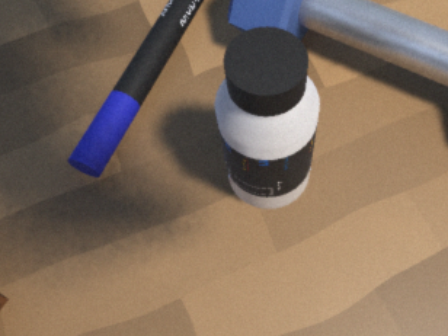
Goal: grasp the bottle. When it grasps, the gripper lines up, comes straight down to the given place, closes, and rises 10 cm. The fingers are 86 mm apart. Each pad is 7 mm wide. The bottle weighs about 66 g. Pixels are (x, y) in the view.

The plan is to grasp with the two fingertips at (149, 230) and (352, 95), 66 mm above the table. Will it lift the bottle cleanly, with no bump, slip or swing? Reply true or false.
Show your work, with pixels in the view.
Way in: clear.
The fingers overlap it by 4 mm from their tips.
They only catch its edge, so the first finger pushes it aside.
Answer: false
